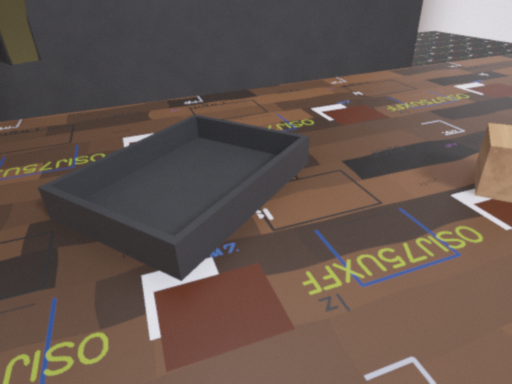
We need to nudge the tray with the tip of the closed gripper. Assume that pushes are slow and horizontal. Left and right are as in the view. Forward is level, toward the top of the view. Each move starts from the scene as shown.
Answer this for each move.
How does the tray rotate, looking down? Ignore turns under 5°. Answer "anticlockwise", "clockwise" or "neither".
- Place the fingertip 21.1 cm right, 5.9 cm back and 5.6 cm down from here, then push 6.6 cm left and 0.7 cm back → anticlockwise
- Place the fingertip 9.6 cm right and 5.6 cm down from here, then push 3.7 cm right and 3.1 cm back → clockwise
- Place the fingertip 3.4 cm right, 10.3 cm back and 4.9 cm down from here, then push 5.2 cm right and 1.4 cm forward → anticlockwise
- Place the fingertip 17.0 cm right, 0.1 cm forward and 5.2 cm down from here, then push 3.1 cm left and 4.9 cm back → neither
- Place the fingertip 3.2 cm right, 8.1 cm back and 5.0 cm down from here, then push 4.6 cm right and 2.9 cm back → anticlockwise
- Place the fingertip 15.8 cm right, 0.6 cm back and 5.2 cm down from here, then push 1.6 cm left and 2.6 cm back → neither
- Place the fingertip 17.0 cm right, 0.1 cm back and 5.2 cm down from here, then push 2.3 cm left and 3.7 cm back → neither
